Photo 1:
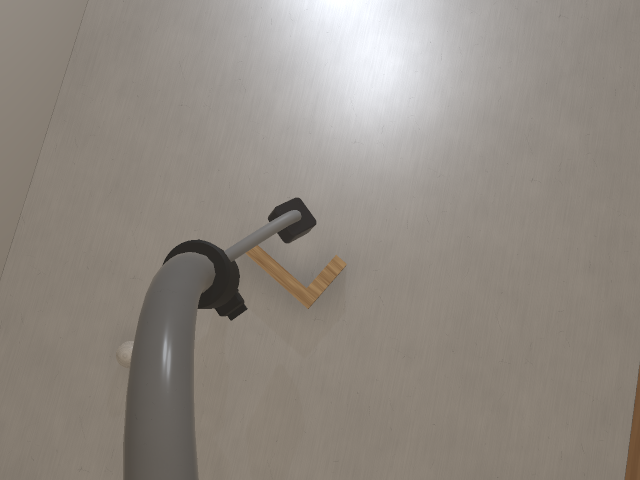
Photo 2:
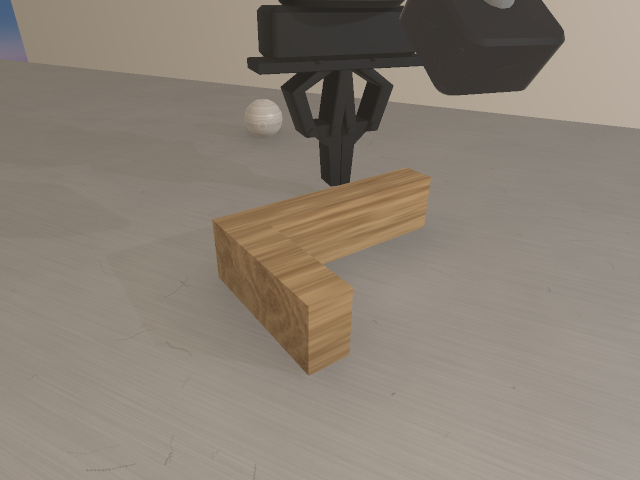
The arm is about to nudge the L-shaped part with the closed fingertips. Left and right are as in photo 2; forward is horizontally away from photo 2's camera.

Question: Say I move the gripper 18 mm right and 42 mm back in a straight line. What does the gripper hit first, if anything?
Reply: The L-shaped part
